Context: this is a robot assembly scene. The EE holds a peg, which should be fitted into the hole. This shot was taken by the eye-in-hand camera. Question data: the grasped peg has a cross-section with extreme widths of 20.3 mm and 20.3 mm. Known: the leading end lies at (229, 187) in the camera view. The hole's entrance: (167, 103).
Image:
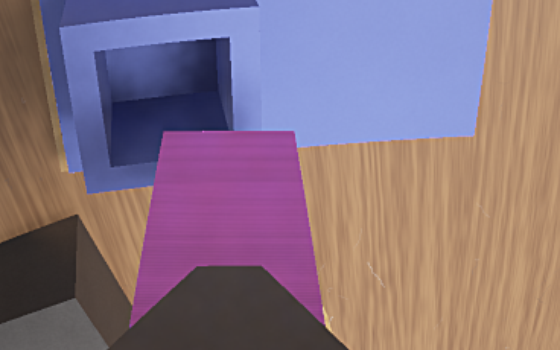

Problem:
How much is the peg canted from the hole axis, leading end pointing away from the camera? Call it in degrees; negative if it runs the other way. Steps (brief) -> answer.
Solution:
If it were straight, the peg would be seen about 32° from end-on
It's seen about 29° from end-on
Its back end leans 32 - 29 = 3° toward the camera, so its leading end points away from the camera
Answer: 3

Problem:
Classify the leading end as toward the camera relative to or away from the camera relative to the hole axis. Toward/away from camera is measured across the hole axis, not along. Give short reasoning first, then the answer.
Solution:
Leading end at (229, 187), hole at (167, 103)
Gap along the axis ≈ 18.4 mm
Pushed straight in, it lands at (217, 135)
Its miss has a component of 40.5 px away from the camera
Scale that way ≈ 4.94 px/mm
Offset = 40.5 / 4.94 = 8.2 mm
Answer: Away

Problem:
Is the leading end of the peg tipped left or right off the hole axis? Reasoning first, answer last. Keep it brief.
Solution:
Leading end at (229, 187)
20 mm back along its center line: (228, 257)
If it were straight, that would be at (246, 261)
The difference has a component of 16.9 px left
At about 7.14 px/mm, that's 16.9 / 7.14 = 2.4 mm
Its back end leans asin(2.4 / 20) = 7° that way, so its leading end points right
Answer: Right

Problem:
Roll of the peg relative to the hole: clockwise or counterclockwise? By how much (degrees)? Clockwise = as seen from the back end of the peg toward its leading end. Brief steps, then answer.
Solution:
Across its leading end, its midline runs from (166, 188) to (291, 187)
Matched to the hole, that would run from (166, 190) to (291, 185)
So it's rolled about 2° clockwise
Answer: Clockwise, 2°
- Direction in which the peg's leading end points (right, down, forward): [-0.04, -0.65, 0.76]
